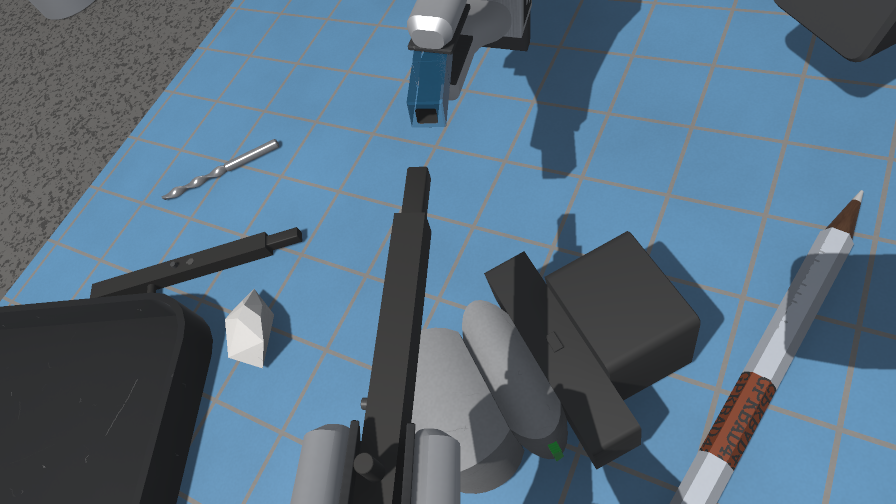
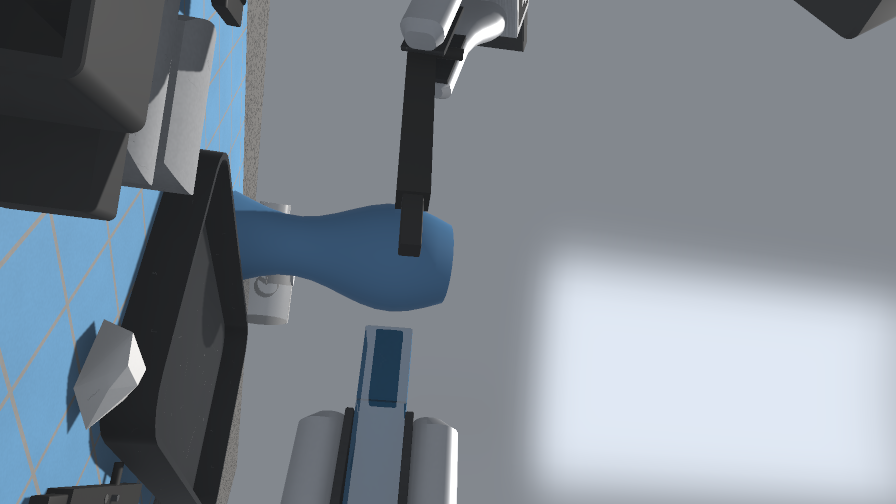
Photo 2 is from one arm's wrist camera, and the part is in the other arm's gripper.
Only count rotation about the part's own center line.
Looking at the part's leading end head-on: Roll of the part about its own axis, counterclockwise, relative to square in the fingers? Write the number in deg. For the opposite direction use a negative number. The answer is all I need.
-12.6
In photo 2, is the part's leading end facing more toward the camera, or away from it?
Toward
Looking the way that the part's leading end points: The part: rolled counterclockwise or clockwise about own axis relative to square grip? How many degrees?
12.6° counterclockwise
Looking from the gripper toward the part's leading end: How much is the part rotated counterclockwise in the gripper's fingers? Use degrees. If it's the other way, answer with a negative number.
12.6
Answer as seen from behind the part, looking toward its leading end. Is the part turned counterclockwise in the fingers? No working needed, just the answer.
Yes
